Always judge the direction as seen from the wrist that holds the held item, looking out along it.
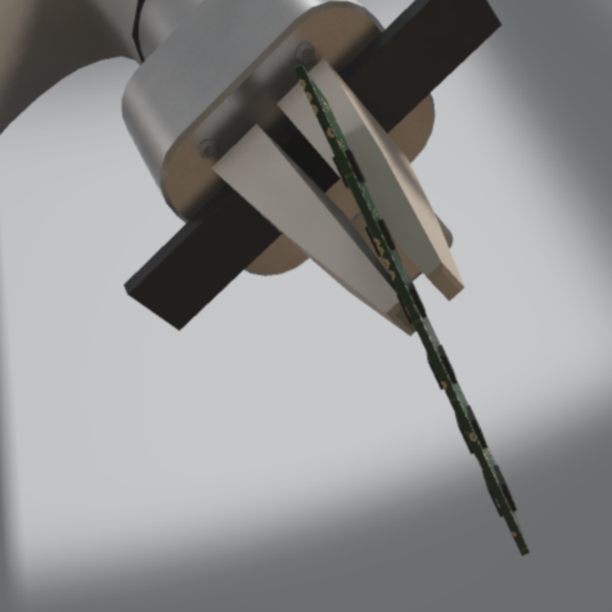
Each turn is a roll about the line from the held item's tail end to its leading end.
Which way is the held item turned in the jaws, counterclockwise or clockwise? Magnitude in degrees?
Counterclockwise, 17 degrees
